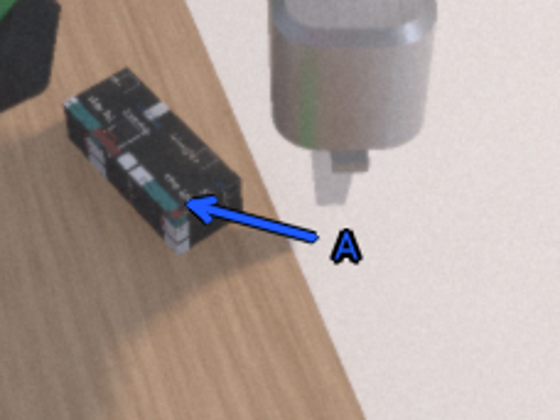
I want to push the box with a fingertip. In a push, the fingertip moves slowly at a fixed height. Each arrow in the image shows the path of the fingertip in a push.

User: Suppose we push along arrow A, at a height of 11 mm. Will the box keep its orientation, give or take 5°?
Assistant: No.

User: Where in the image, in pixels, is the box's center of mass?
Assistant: (151, 158)

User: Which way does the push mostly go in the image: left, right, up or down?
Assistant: left

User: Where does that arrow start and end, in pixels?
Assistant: From (313, 237) to (191, 204)
